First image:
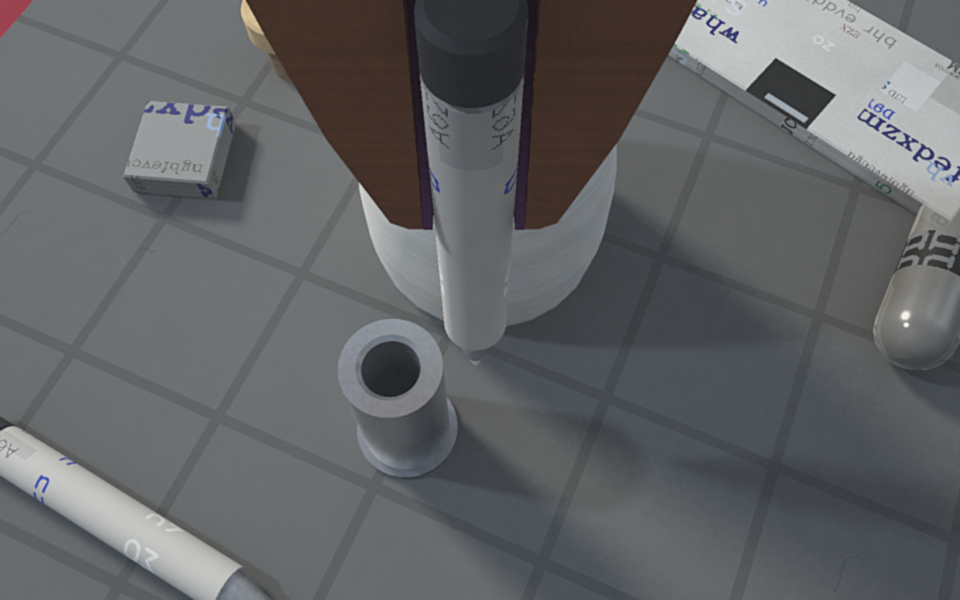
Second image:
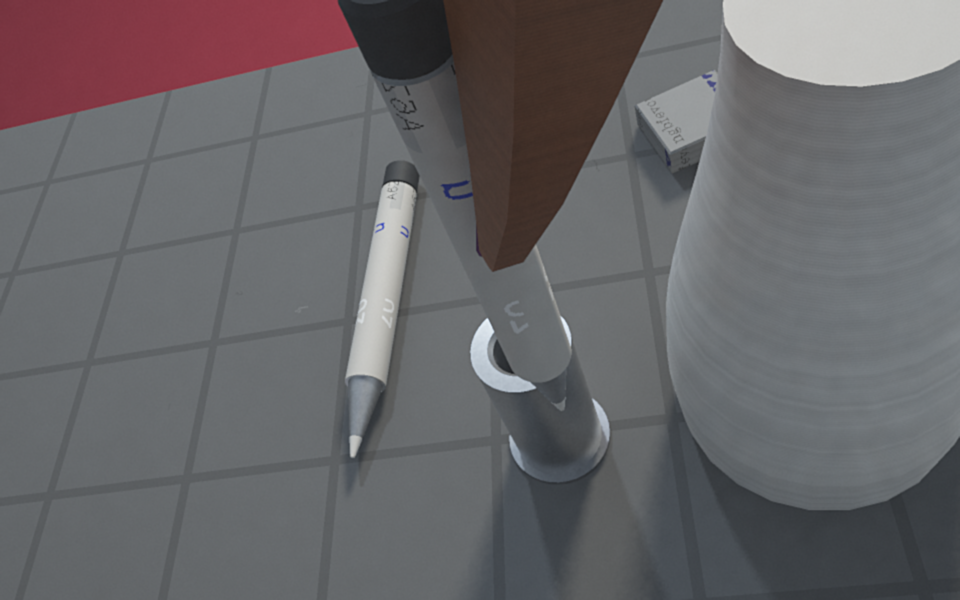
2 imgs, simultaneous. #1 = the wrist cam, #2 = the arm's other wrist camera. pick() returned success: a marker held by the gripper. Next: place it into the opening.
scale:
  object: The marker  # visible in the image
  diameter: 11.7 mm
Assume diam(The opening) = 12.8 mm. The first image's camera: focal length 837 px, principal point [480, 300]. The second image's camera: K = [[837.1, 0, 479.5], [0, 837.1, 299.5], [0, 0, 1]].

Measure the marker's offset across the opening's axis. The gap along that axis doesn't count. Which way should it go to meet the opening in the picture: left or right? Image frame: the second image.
Left
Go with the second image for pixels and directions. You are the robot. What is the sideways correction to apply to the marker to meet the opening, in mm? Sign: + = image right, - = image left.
-3.0 mm
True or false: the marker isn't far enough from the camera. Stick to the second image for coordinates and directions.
True
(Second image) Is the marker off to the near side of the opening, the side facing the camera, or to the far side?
near
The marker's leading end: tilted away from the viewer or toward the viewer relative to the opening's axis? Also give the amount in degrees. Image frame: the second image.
0°
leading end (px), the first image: [475, 362]
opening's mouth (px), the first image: [390, 367]
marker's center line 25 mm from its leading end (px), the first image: [475, 315]
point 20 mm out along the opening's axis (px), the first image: [380, 330]
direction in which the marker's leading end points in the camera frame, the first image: [0.00, 0.42, 0.91]
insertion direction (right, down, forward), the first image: [0.00, 0.42, 0.91]
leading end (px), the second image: [561, 408]
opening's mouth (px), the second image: [520, 346]
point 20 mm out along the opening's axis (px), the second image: [497, 295]
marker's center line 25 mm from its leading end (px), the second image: [536, 346]
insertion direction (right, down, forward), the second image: [0.26, 0.55, 0.80]
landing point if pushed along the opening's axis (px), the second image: [561, 408]
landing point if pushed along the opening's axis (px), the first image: [475, 362]
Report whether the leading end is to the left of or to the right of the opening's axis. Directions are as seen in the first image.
right
